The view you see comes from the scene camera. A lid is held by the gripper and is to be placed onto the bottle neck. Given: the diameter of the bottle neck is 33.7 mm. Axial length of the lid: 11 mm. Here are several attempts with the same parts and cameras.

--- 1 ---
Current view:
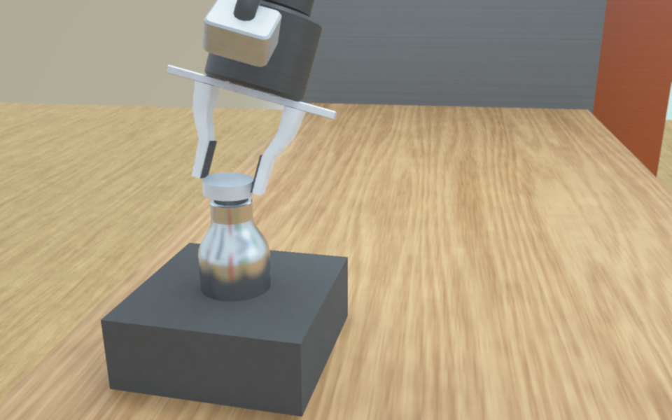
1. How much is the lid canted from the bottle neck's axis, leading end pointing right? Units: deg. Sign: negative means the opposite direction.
-3

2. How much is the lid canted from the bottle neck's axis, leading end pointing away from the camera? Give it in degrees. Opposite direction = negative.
0

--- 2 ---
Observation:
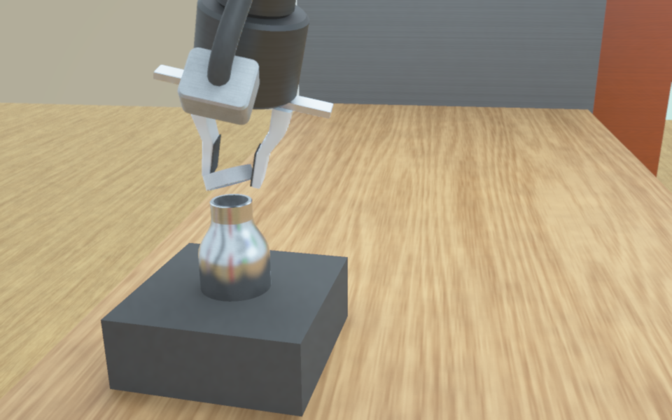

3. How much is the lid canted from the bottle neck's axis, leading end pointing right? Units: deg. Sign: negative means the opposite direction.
12

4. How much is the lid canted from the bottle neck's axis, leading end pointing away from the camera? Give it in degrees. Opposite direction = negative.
-20

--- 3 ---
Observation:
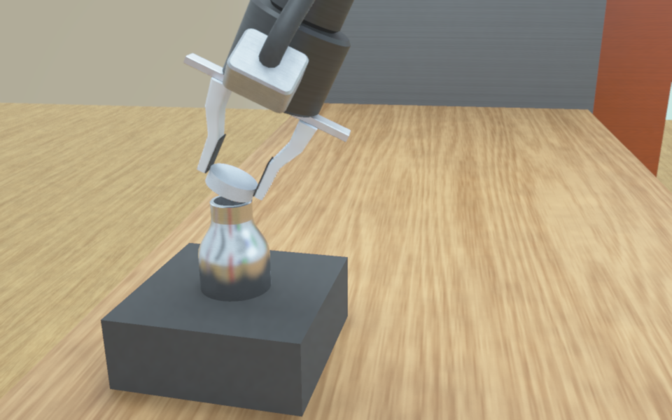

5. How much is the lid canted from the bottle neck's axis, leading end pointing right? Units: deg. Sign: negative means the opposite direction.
-24

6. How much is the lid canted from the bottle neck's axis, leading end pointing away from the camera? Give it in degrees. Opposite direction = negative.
8

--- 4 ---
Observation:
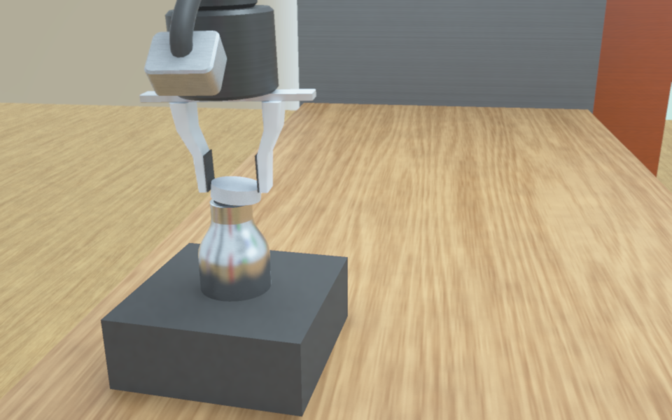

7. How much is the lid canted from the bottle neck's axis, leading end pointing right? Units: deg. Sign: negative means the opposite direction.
-7

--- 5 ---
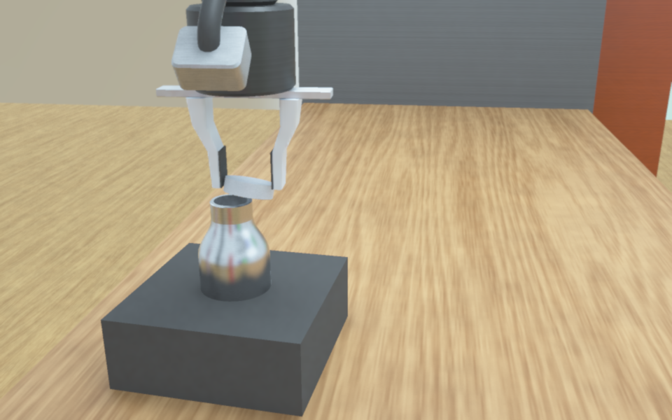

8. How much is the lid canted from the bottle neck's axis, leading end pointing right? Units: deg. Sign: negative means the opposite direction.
-12

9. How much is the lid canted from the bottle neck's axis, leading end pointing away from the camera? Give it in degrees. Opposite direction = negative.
-10
